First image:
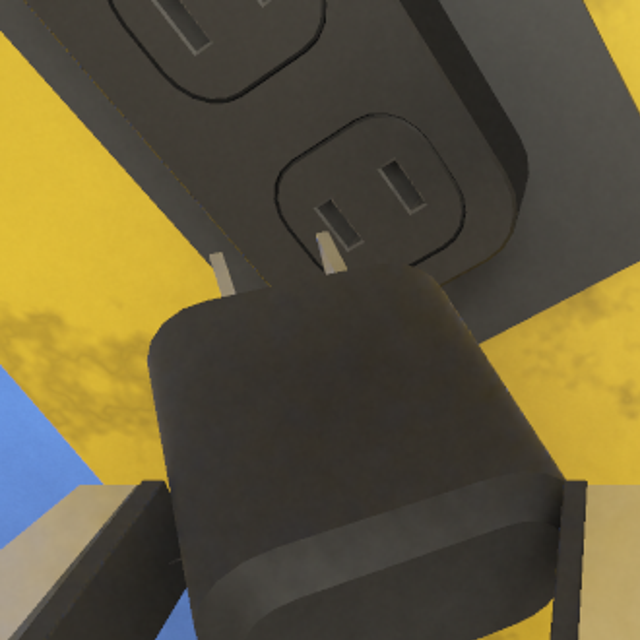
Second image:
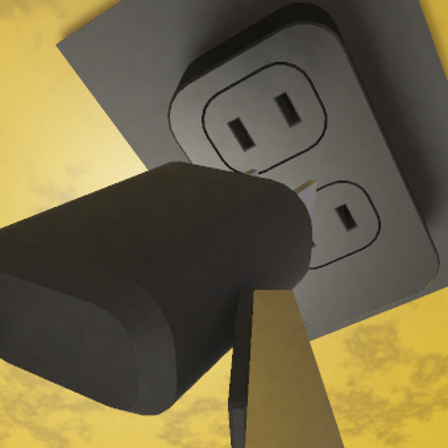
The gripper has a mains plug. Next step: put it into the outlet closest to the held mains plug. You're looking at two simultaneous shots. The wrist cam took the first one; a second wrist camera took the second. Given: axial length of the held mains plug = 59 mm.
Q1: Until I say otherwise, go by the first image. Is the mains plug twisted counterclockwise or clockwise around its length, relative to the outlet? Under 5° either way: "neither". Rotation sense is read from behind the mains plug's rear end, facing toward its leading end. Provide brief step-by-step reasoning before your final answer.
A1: Across its leading end, its midline runs from (216, 276) to (332, 252)
Matched to the outlet, that would run from (232, 297) to (319, 229)
So it's rolled about 29° clockwise
Final answer: clockwise
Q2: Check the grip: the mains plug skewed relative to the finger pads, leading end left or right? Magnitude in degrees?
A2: left, 27°
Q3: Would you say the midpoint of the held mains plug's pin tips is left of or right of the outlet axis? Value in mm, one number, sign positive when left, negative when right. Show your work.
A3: Leading end at (275, 263), outlet at (370, 206)
Gap along the axis ≈ 29.5 mm
Pushed straight in, it lands at (339, 188)
Its miss has a component of 27.6 px left
Scale that way ≈ 6.37 px/mm
Offset = 27.6 / 6.37 = 4.3 mm
Final answer: +4.3
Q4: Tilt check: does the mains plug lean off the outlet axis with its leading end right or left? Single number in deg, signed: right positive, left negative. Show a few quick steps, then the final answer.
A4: Leading end at (275, 263)
50 mm back along its center line: (386, 533)
If it were straight, that would be at (59, 518)
The difference has a component of 274.8 px right
At about 12.02 px/mm, that's 274.8 / 12.02 = 22.9 mm
Its rear end leans asin(22.9 / 50) = 27° that way, so its leading end points left
Final answer: -27
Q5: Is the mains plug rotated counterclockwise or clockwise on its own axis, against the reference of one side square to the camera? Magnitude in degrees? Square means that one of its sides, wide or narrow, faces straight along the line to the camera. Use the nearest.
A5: clockwise, 5°
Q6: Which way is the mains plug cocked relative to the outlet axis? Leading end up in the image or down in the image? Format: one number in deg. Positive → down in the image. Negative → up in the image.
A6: -8
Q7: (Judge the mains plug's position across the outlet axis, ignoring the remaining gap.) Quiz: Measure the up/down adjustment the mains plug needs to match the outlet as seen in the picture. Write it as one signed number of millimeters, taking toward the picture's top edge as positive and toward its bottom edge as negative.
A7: -2.8 mm
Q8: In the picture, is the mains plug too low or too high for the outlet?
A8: It's too high in the picture.
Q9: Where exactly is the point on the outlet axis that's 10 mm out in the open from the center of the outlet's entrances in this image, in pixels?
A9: (354, 229)
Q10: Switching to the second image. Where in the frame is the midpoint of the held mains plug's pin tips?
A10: (283, 189)
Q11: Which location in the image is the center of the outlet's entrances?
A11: (264, 122)
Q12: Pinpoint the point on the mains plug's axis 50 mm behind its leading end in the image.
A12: (105, 300)
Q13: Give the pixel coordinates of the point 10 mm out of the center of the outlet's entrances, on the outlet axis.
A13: (263, 138)
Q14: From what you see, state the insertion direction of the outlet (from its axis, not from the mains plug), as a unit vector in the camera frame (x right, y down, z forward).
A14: [0.00, -0.59, 0.81]
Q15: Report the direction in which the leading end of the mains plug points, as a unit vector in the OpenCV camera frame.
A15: [0.46, -0.40, 0.79]
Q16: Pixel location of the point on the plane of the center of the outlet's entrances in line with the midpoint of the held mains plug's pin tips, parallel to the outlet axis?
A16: (282, 133)
